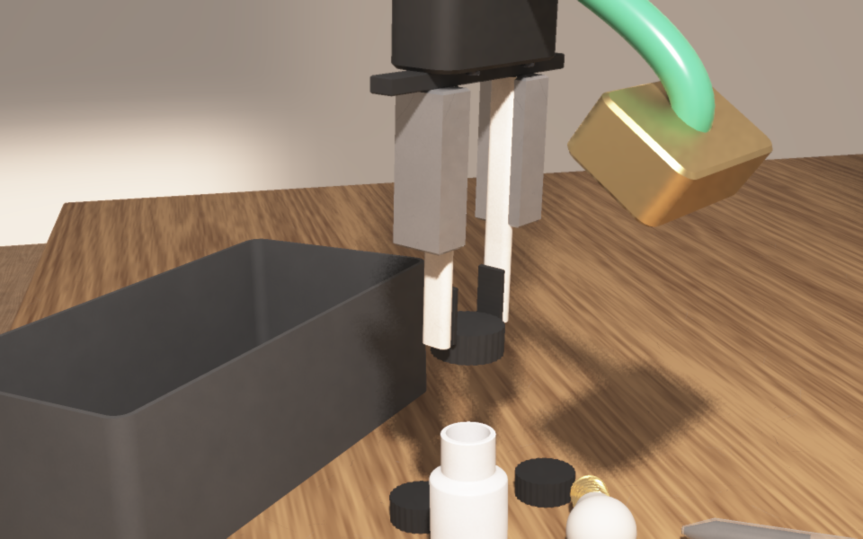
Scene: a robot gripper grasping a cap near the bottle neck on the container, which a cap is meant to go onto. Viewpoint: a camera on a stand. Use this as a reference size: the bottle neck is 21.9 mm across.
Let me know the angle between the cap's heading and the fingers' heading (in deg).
0
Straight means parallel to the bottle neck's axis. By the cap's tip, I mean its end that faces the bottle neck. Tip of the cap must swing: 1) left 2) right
2
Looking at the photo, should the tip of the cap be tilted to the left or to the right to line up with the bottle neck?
To the right.
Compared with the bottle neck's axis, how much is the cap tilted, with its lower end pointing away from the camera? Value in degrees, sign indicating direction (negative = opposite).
+1
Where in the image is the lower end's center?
[467, 351]
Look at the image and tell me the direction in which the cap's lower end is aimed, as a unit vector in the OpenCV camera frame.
[-0.02, 0.95, 0.30]
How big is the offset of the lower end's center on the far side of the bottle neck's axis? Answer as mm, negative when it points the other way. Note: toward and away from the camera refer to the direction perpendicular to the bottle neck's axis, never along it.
+0.1
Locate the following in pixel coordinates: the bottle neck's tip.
[468, 432]
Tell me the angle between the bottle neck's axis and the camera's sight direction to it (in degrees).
66
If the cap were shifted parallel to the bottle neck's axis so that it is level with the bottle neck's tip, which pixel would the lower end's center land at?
[467, 432]
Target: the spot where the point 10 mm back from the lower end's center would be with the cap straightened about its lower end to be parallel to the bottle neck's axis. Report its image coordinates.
[466, 327]
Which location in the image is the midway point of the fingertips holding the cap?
[466, 331]
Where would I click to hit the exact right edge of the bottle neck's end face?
[494, 432]
